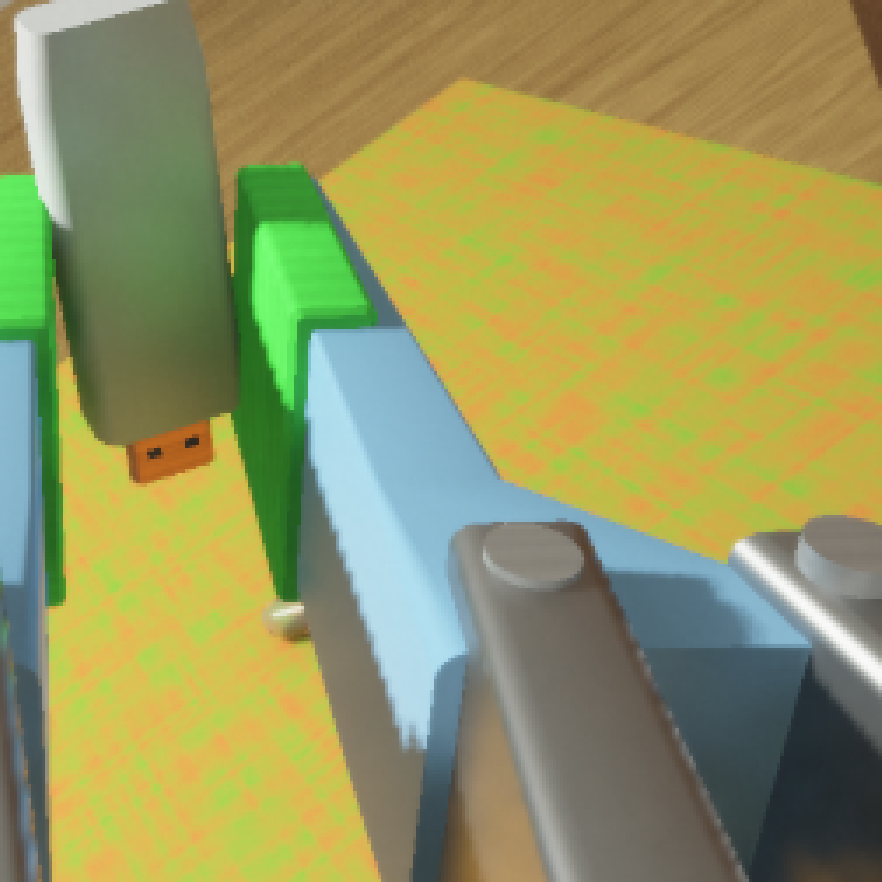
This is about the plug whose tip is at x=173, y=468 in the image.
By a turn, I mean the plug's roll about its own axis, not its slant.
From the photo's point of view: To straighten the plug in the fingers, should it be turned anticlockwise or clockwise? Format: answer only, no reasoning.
clockwise
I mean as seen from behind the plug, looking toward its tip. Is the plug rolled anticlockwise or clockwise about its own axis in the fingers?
anticlockwise
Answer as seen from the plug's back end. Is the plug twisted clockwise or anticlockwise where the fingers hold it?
anticlockwise
